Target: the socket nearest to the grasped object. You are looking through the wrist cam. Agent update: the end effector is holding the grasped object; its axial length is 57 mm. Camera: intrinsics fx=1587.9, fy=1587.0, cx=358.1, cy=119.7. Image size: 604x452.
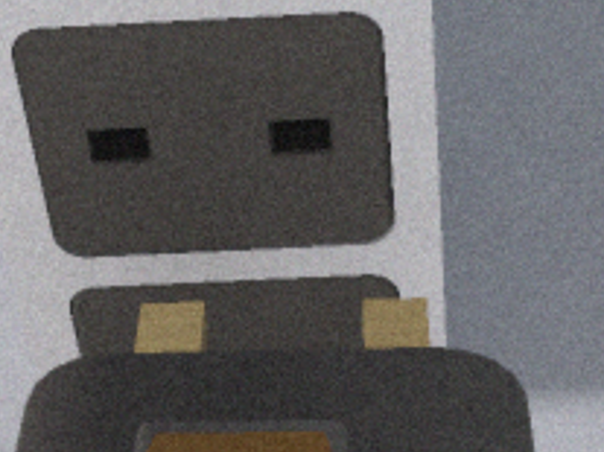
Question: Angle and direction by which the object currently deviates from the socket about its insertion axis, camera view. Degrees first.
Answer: 3° clockwise

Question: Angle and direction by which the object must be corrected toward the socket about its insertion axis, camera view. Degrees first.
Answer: 3° counterclockwise

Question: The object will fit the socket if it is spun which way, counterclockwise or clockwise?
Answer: counterclockwise

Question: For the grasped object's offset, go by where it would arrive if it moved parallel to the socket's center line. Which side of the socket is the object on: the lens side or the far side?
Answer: the lens side

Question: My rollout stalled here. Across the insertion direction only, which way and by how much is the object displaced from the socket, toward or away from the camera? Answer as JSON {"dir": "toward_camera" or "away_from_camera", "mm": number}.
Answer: {"dir": "toward_camera", "mm": 6.8}

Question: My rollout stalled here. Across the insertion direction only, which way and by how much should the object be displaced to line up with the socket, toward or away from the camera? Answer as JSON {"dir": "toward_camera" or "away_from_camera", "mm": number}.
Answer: {"dir": "away_from_camera", "mm": 6.8}

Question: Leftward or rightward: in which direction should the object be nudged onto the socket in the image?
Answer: Leftward

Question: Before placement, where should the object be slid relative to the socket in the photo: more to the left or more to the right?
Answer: It should be slid more to the left.

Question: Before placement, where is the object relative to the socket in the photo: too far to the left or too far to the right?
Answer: It's too far to the right.
